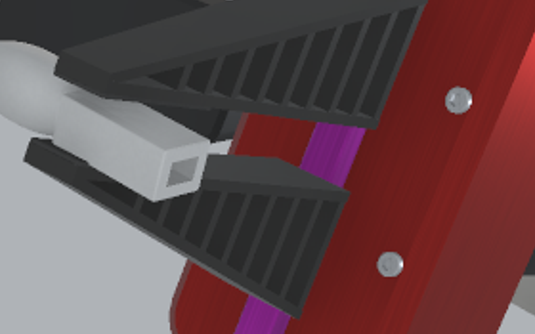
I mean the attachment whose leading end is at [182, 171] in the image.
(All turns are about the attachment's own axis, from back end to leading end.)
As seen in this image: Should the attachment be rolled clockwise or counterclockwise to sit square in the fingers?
clockwise

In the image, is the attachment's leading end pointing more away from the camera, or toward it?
toward

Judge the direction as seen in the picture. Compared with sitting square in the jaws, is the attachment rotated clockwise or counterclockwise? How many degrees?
counterclockwise, 13.6°
